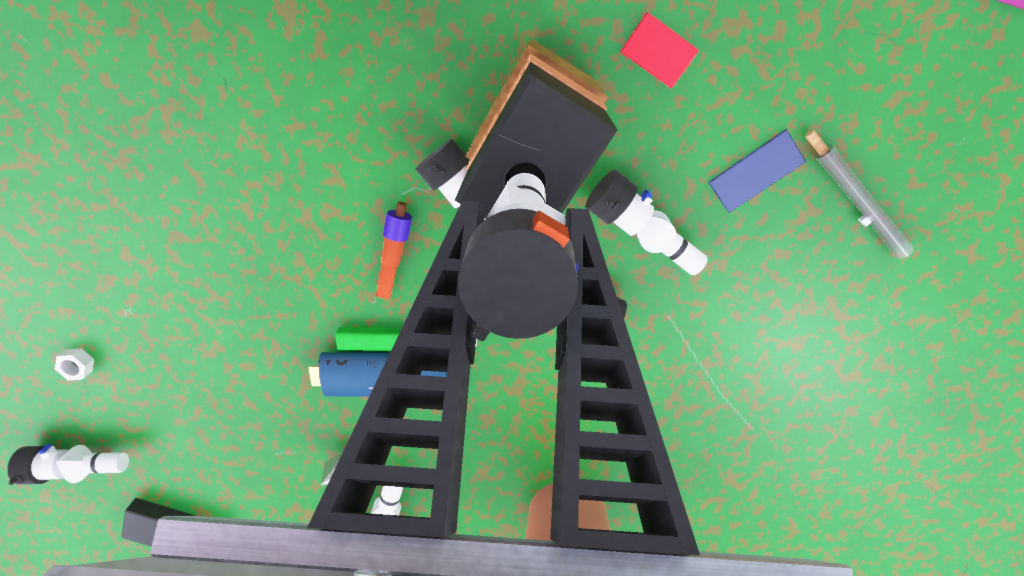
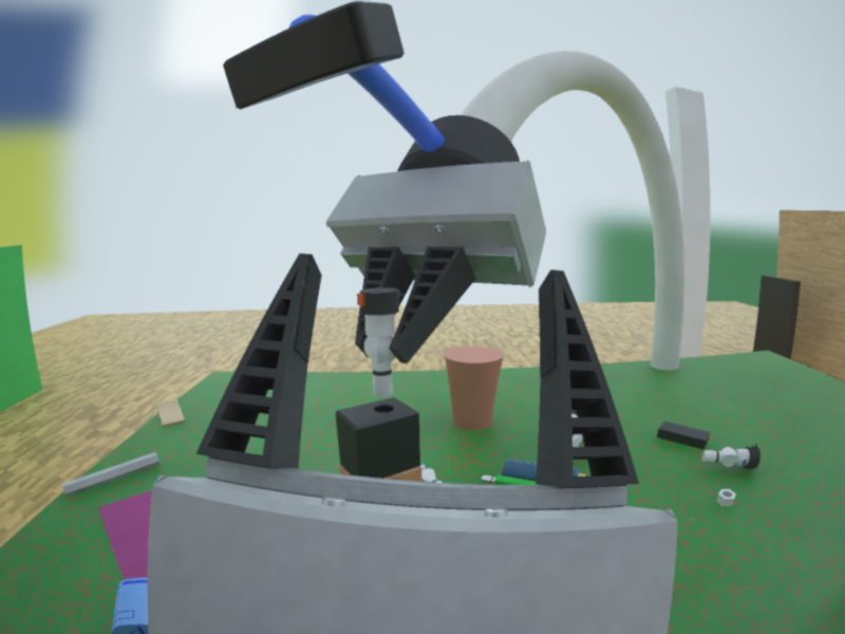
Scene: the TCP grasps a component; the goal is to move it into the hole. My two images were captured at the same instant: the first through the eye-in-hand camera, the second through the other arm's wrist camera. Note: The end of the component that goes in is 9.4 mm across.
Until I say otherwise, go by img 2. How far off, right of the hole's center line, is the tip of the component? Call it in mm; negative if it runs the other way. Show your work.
Leading end at x=383, y=393, hole at x=383, y=408
Gap along the axis ≈ 8.0 mm
Pushed straight in, it lands at x=383, y=408
Its miss has a component of 0.1 px left
Scale that way ≈ 1.99 px/mm
Offset = 0.1 / 1.99 = 0.1 mm
So: -0.1
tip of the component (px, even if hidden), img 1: x=524, y=192
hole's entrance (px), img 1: x=525, y=183
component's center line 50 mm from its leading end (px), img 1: x=518, y=282
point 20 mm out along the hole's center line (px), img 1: x=523, y=208
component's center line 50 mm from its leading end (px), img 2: x=379, y=293
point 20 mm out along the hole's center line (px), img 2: x=382, y=370
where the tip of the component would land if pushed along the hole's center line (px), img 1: x=525, y=183

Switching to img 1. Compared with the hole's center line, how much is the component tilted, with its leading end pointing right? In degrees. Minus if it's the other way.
0
